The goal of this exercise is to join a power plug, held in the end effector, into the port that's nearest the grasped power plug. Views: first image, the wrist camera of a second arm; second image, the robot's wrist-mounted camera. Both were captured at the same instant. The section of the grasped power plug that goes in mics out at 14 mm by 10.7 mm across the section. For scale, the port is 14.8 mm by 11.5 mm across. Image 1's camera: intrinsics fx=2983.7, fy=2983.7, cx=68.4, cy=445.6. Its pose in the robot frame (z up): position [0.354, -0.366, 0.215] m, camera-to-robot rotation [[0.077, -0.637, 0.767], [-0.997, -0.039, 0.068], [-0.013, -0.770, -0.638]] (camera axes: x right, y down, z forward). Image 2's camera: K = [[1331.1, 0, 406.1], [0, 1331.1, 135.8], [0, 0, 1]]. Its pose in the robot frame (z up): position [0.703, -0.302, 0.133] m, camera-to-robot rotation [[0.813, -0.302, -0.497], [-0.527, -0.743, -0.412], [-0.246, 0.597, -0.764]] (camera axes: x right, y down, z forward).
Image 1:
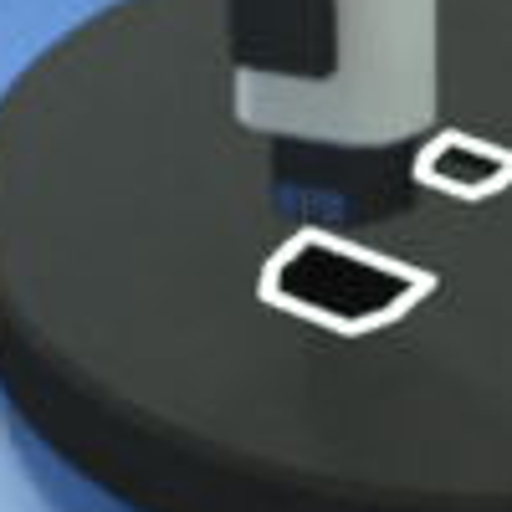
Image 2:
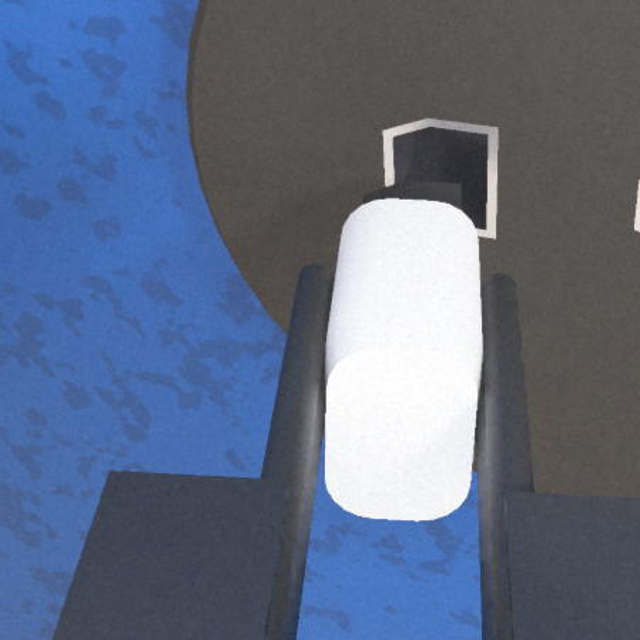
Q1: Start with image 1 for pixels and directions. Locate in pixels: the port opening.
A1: [338, 284]
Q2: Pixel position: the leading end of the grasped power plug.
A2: [337, 210]
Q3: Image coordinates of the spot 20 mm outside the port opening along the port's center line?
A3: [346, 136]
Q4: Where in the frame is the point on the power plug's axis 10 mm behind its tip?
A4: [336, 122]
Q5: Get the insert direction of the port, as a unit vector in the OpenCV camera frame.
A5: [0.01, 0.77, 0.64]
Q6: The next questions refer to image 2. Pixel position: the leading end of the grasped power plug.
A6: [410, 234]
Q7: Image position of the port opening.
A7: [440, 176]
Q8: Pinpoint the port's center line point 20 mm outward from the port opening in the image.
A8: [398, 291]
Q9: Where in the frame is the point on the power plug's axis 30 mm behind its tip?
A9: [401, 398]
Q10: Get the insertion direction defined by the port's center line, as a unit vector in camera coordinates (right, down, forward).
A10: [0.25, -0.60, 0.76]
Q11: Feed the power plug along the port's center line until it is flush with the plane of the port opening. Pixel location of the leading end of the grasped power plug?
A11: [432, 175]
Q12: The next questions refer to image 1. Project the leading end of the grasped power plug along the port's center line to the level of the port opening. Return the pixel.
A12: [333, 288]
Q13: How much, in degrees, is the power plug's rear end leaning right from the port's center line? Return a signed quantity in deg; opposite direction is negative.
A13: -4
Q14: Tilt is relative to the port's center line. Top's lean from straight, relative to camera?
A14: 17° away from the camera.
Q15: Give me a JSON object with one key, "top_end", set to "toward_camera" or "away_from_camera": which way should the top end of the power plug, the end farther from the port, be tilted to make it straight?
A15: {"top_end": "toward_camera"}
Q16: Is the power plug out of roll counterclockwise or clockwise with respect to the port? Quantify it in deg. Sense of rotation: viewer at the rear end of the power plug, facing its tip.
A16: clockwise, 2°
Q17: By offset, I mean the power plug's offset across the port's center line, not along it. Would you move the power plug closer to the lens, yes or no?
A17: No
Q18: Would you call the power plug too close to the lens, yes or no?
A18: Yes
